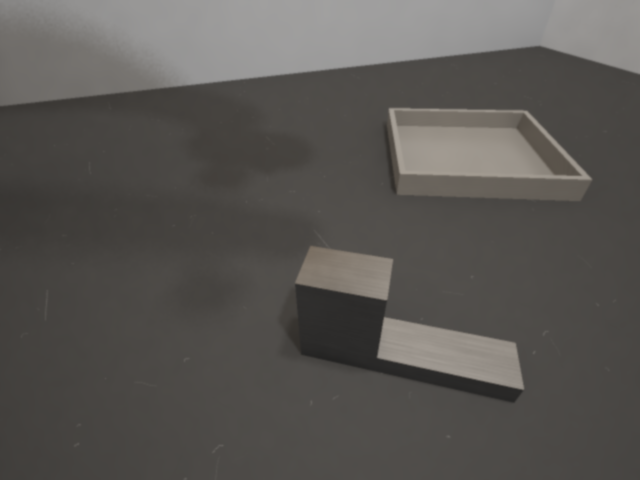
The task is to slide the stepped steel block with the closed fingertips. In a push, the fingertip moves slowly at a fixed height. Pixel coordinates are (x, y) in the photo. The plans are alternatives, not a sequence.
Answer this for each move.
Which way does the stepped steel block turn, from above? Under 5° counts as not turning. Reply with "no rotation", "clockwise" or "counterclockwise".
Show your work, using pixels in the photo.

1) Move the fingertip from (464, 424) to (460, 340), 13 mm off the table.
Center of mass: (372, 323)
Looking along the push, its line passes 57 mm right of the center of mass.
Pushing on the right turns it counterclockwise.
Answer: counterclockwise

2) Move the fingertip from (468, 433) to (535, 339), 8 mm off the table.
Center of mass: (372, 323)
Looking along the push, its line passes 75 mm right of the center of mass.
Pushing on the right turns it counterclockwise.
Answer: counterclockwise
